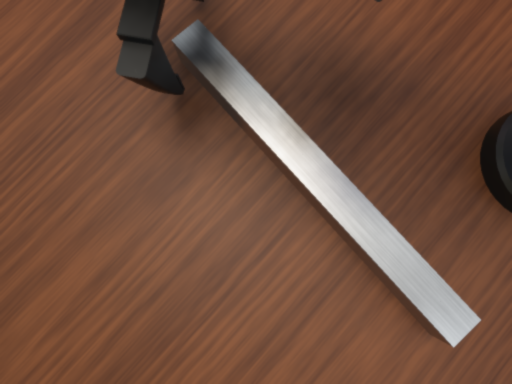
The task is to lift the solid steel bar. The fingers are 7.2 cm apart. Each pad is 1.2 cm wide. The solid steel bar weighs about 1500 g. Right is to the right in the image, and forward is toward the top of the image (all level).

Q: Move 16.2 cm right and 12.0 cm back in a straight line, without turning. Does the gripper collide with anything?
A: Yes
